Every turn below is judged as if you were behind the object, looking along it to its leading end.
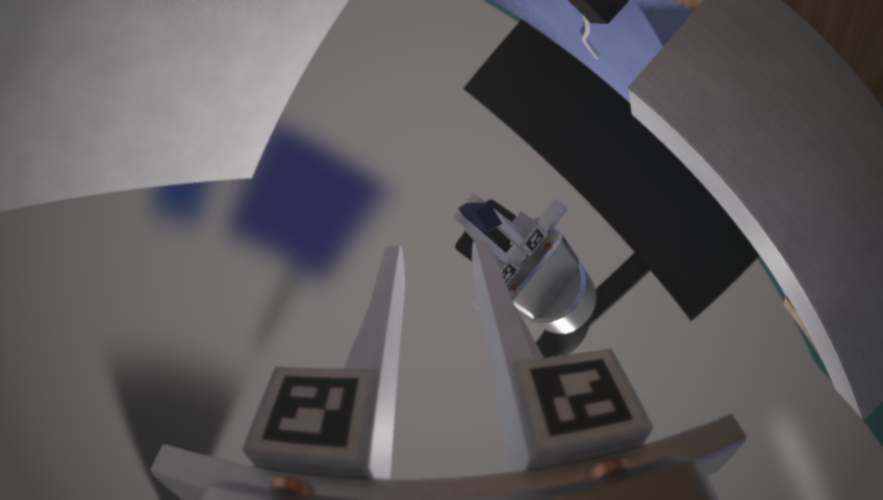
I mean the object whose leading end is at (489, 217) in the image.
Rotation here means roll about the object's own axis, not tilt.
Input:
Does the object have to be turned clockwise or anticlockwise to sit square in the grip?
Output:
Clockwise

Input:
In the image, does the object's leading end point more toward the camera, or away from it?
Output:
Toward
